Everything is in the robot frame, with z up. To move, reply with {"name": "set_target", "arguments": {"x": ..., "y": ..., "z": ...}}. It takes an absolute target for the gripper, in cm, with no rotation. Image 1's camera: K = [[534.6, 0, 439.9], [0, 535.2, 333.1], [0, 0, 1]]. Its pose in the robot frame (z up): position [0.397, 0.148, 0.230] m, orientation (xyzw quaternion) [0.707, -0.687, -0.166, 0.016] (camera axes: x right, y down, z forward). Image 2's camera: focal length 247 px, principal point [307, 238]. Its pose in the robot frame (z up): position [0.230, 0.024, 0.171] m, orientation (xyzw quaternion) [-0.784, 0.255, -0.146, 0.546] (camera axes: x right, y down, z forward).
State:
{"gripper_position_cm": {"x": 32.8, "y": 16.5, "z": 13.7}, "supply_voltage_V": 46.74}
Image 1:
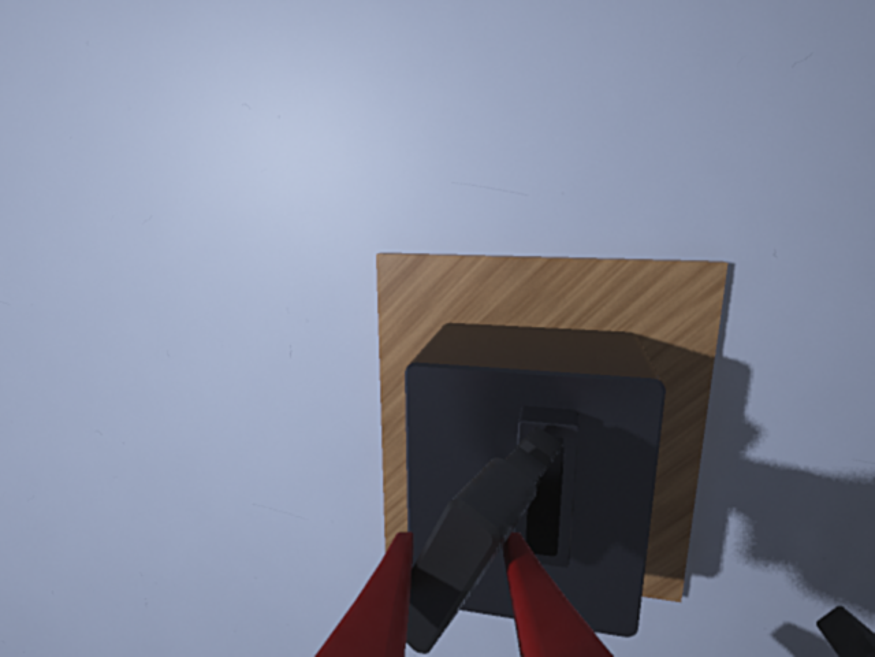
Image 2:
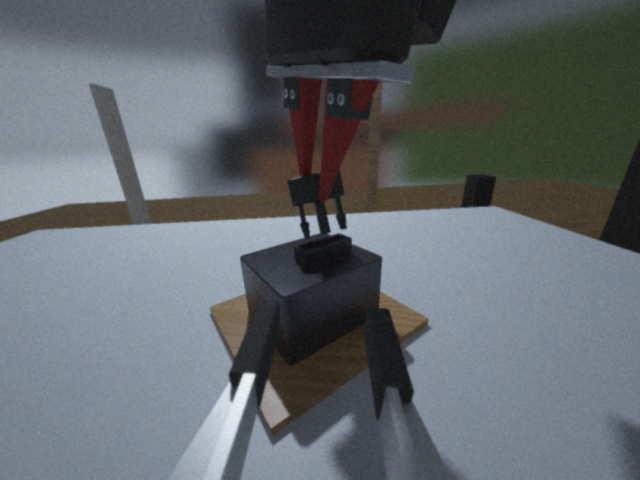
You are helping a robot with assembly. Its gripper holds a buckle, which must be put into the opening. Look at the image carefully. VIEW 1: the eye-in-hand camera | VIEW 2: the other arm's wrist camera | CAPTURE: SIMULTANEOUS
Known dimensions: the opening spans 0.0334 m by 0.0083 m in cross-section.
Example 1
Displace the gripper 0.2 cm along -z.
{"name": "set_target", "arguments": {"x": 32.8, "y": 16.5, "z": 13.5}}
